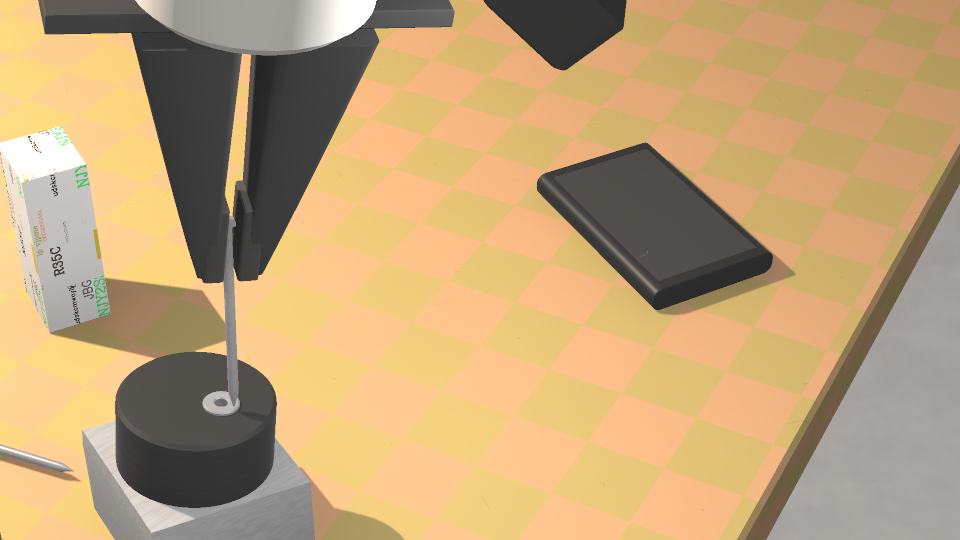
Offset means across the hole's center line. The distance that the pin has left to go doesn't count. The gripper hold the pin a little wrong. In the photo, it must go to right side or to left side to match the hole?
Left side

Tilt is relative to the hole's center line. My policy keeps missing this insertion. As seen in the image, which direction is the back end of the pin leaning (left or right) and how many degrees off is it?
Left, 4 degrees

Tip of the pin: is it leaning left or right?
Right.

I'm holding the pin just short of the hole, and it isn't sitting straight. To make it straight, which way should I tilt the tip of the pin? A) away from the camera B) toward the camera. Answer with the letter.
A

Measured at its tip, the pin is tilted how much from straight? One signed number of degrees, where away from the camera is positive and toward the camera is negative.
-8°

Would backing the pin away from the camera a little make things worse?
No

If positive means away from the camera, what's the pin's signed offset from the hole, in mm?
-2.8 mm
